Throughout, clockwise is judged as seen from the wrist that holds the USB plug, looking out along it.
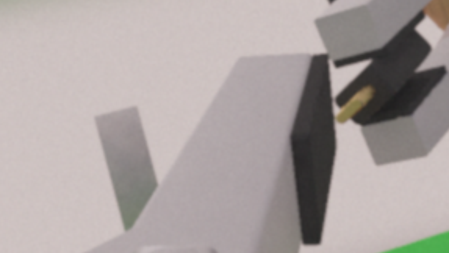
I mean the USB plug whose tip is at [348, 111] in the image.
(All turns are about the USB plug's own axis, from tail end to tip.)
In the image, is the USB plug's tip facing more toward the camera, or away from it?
Toward

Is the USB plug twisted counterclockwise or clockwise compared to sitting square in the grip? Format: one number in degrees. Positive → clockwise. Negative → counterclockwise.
25
